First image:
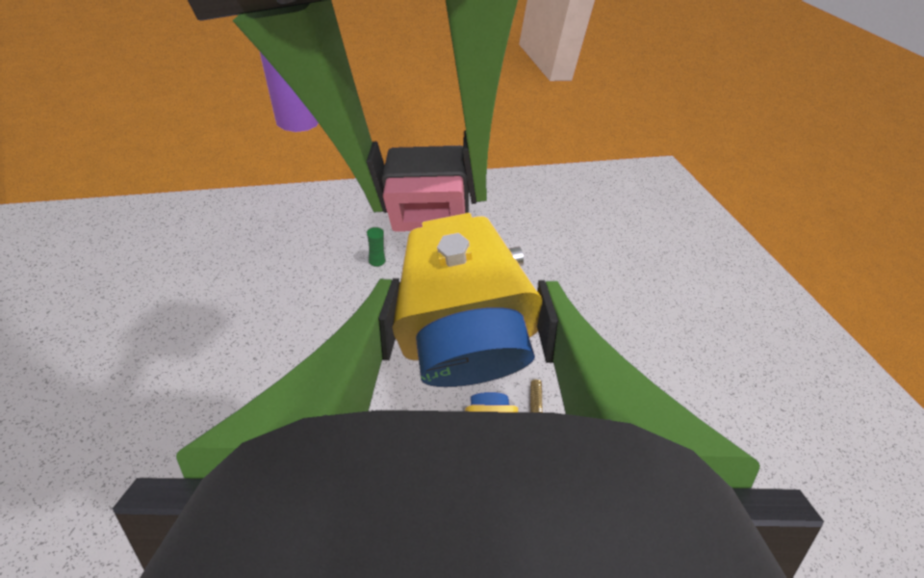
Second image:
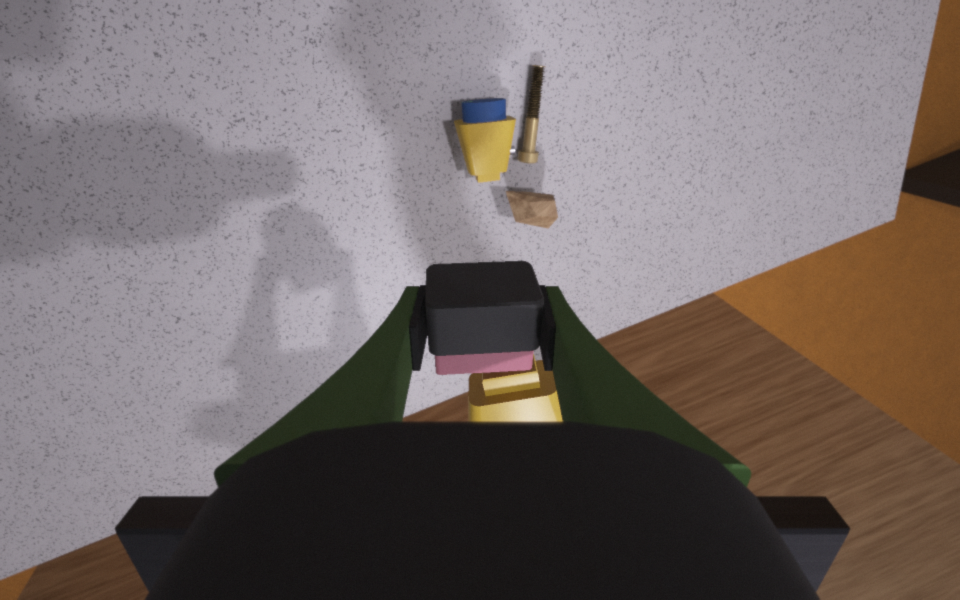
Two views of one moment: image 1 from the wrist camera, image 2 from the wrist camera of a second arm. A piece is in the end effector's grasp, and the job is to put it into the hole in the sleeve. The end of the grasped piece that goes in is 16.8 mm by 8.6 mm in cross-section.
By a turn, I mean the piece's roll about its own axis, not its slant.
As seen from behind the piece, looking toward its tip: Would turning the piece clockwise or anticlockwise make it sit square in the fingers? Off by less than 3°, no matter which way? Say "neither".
Clockwise
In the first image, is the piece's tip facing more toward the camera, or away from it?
Away
